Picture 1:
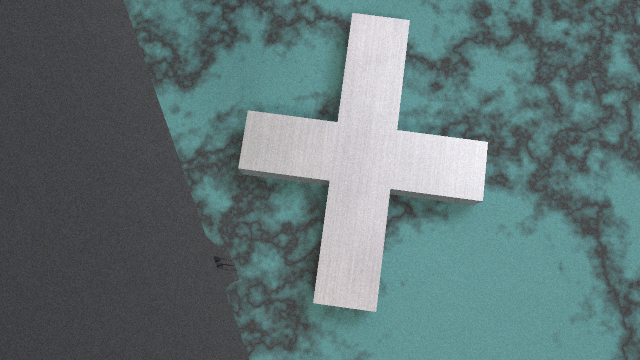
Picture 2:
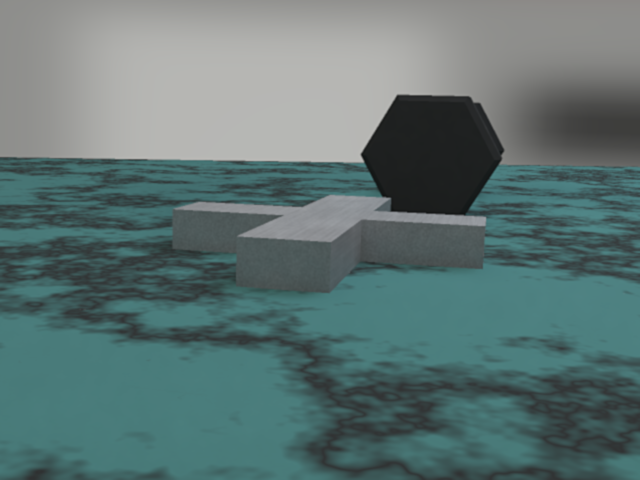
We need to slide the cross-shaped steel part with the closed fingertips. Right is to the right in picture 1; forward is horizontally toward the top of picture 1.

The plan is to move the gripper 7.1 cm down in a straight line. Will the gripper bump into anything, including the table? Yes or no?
No
